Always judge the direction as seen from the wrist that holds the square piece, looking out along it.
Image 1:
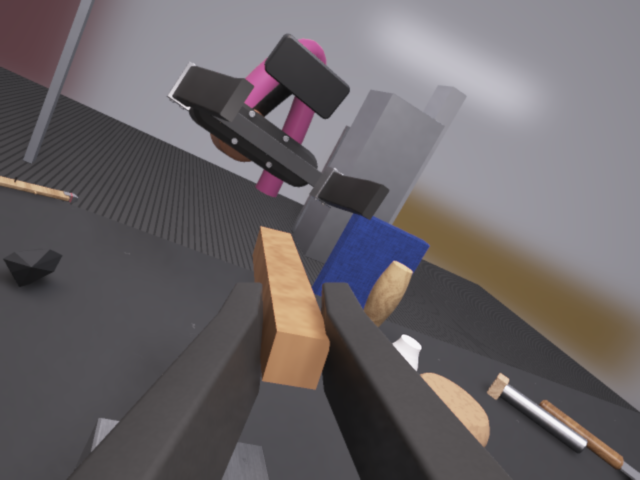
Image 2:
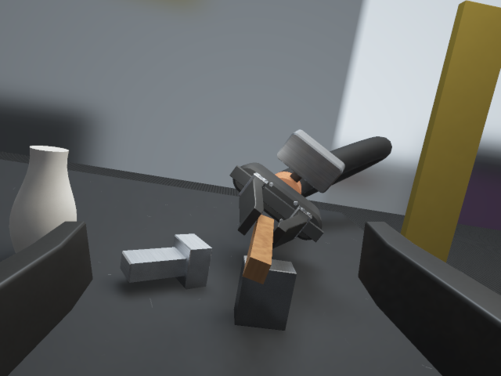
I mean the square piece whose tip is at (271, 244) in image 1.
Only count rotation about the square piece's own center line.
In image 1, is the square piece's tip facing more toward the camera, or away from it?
Away
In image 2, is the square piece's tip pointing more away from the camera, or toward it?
Toward
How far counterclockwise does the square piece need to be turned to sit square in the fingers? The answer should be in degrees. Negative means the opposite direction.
15.6
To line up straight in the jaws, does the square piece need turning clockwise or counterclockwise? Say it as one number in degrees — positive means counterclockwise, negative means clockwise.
15.6
